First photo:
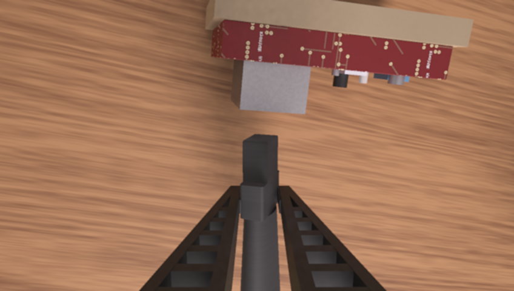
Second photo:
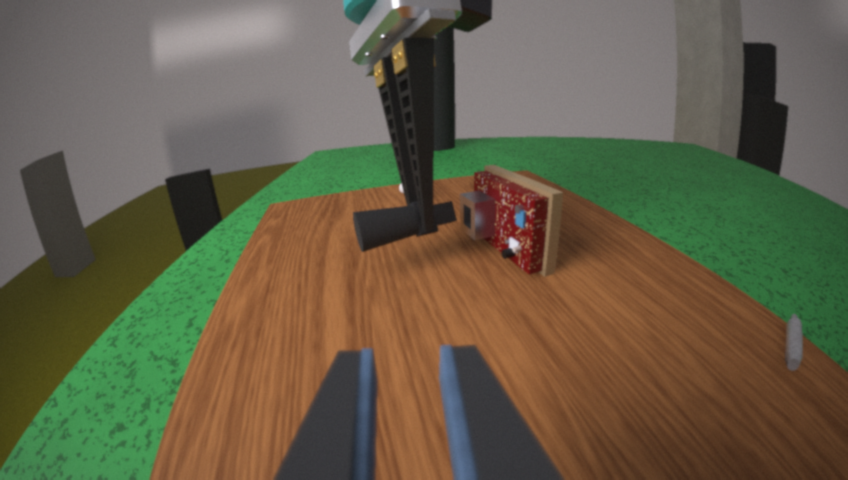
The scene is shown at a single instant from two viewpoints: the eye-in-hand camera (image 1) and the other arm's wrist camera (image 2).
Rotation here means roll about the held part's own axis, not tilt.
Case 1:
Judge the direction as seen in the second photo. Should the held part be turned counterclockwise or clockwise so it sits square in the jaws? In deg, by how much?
clockwise, 18 degrees

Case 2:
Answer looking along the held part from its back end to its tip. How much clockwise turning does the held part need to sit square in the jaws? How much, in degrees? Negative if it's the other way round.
18

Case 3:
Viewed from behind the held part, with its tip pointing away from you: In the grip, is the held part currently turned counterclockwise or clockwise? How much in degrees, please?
counterclockwise, 18 degrees

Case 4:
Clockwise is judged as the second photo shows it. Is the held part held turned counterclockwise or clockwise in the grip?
counterclockwise
